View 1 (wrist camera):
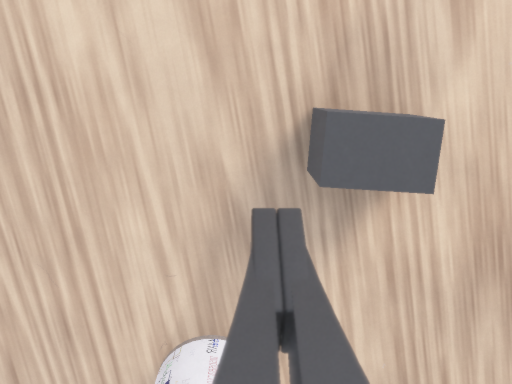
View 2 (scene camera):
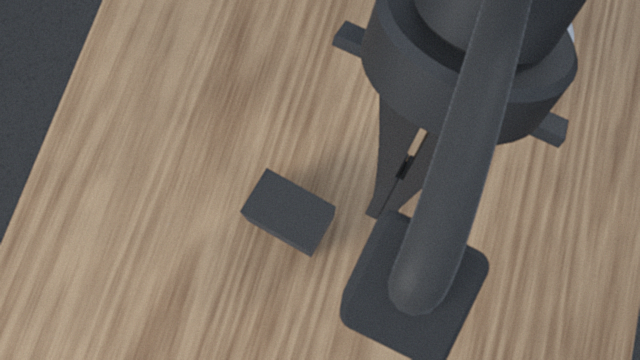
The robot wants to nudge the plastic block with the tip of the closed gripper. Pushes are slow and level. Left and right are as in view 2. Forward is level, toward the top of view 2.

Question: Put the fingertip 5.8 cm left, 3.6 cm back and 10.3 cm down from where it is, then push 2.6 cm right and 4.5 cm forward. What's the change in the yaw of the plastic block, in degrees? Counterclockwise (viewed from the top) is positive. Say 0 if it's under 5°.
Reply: 58
